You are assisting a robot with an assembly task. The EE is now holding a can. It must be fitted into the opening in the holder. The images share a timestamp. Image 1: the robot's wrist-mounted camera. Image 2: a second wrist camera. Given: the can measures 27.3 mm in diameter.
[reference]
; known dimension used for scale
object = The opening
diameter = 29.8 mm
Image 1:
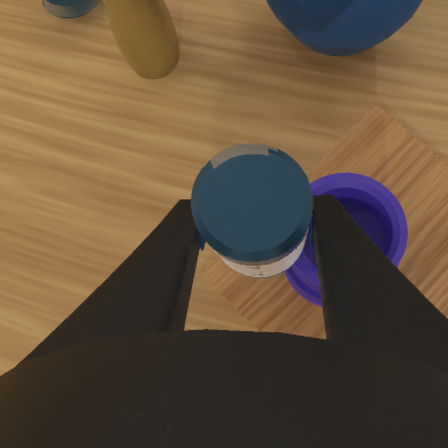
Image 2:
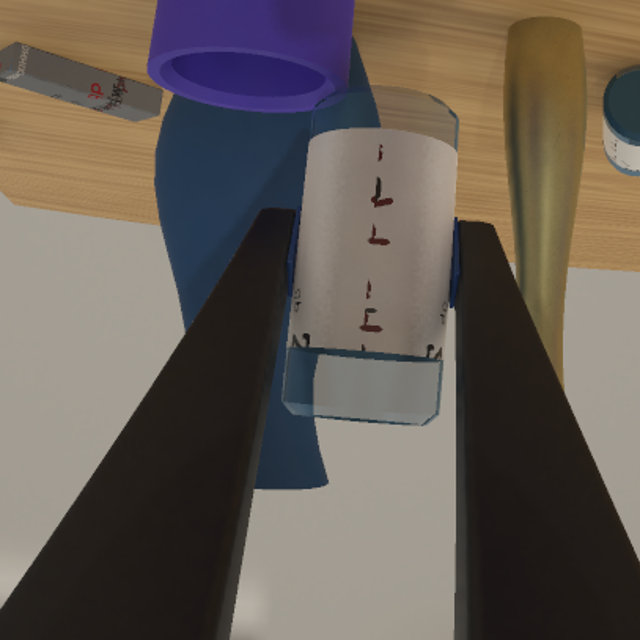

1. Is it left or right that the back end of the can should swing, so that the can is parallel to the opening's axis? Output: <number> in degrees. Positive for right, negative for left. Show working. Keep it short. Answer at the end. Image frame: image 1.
Leading end at (260, 235)
50 mm back along its center line: (252, 205)
If it were straight, that would be at (249, 195)
The difference has a component of 3.8 px right
At about 4.33 px/mm, that's 3.8 / 4.33 = 0.9 mm
Its back end leans asin(0.9 / 50) = 1° that way, so its leading end points left
=> -1
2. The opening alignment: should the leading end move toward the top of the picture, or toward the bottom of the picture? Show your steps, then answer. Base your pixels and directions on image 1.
Leading end at (260, 235), opening at (346, 230)
Gap along the axis ≈ 3.4 mm
Pushed straight in, it lands at (260, 237)
Its miss has a component of 8.3 px toward the bottom of the picture
Scale that way ≈ 3.1 px/mm
Offset = 8.3 / 3.1 = 2.7 mm
=> up
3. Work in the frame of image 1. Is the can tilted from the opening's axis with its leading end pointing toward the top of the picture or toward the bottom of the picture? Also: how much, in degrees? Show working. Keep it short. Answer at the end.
Leading end at (260, 235)
50 mm back along its center line: (252, 205)
If it were straight, that would be at (249, 195)
The difference has a component of 9.6 px toward the bottom of the picture
At about 4.17 px/mm, that's 9.6 / 4.17 = 2.3 mm
Its back end leans asin(2.3 / 50) = 3° that way, so its leading end points toward the top of the picture
=> up, 3°
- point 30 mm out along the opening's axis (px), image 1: (355, 209)
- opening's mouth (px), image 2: (246, 83)
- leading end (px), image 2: (386, 107)
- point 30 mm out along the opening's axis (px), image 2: (229, 238)
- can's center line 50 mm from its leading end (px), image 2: (363, 379)
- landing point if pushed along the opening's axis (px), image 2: (387, 90)
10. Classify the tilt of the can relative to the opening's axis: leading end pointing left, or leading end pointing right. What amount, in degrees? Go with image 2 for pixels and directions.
right, 1°
